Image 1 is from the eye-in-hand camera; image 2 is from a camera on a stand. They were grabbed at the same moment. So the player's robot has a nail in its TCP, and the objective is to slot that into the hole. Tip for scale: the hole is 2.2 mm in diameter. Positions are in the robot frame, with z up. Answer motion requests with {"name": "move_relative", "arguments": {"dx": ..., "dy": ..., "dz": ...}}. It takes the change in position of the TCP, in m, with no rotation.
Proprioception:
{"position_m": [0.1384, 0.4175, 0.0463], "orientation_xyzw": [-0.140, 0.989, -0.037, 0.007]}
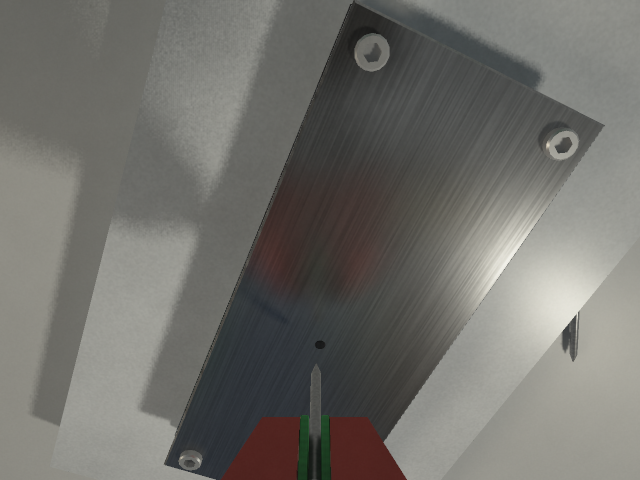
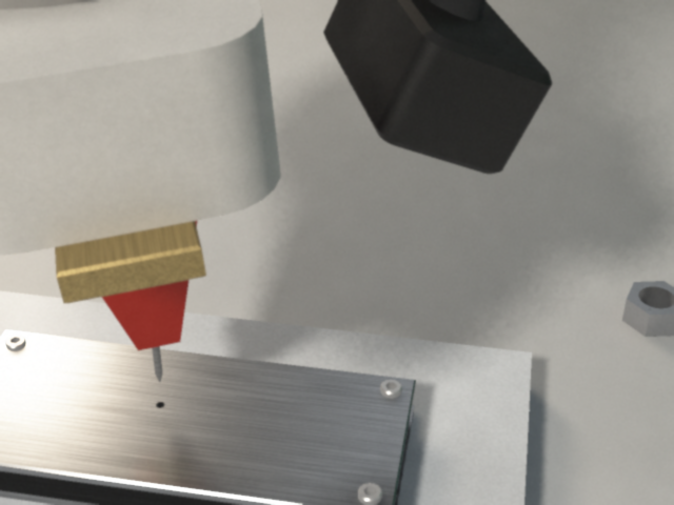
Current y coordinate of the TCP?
0.4175 m
